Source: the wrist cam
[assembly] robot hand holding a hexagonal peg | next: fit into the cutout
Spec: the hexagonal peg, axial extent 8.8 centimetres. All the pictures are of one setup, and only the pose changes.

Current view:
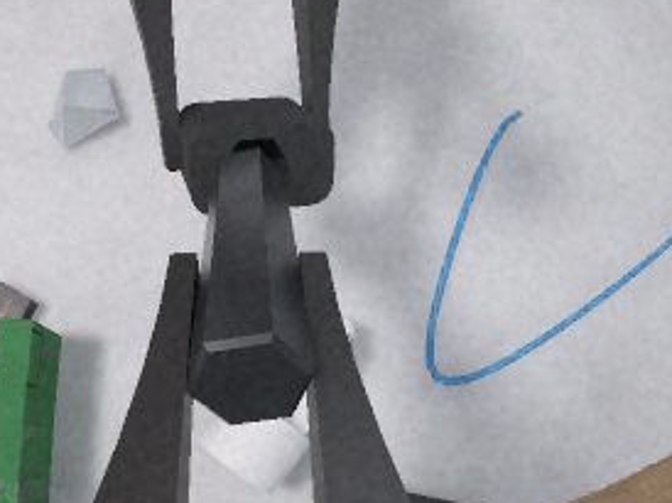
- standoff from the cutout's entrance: 3.6 mm

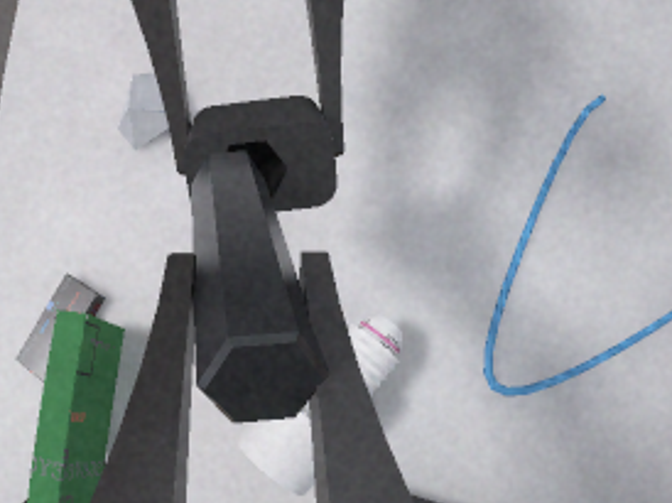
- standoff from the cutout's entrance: 3.8 mm

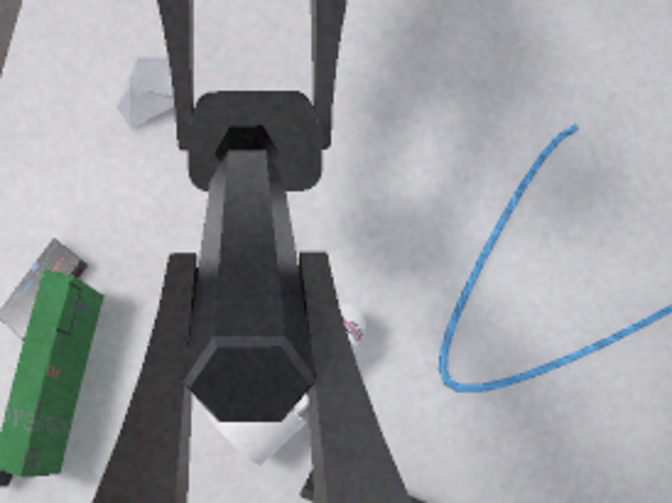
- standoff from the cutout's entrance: 23.4 mm

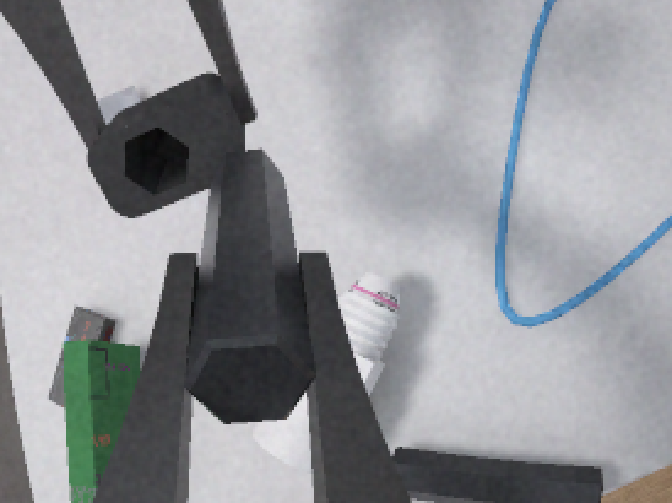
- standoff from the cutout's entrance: 1.8 mm

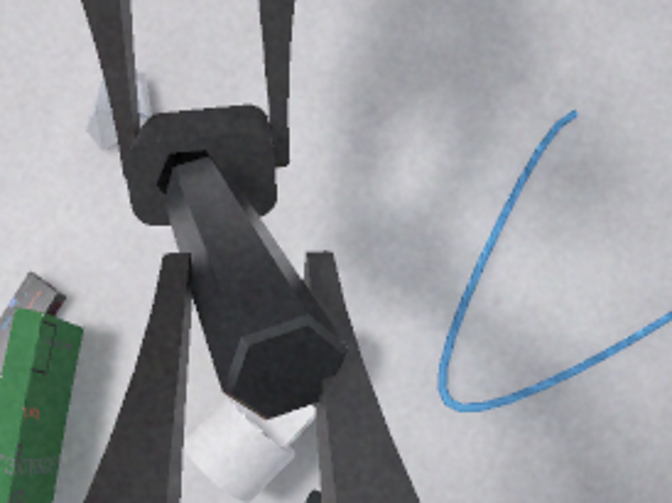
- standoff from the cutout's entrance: 4.5 mm

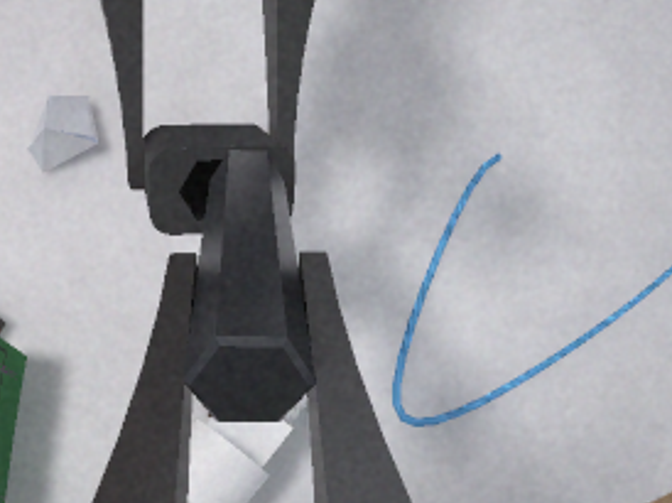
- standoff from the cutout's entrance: 5.3 mm

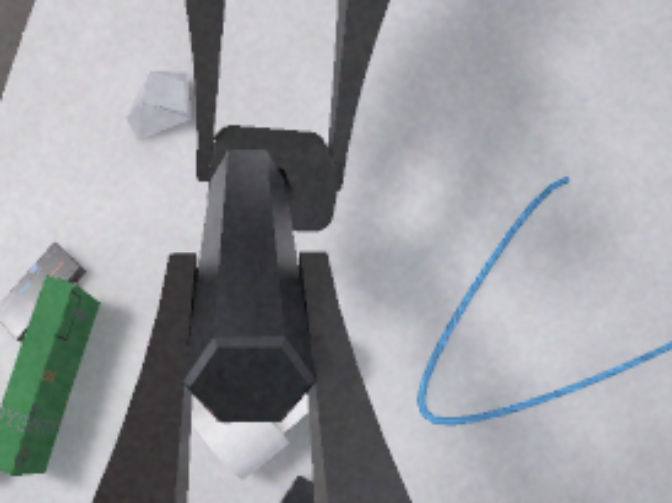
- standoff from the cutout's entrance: 26.8 mm

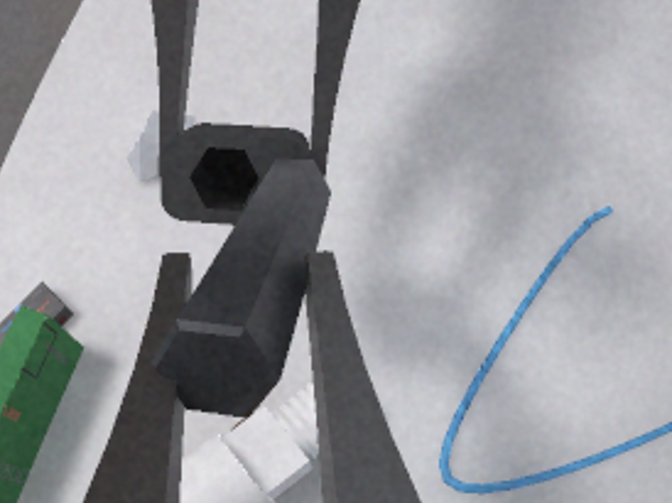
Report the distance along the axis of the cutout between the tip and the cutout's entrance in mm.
Unclear when looking along the axis: probably 0 to 12 mm. A side view would settle it.
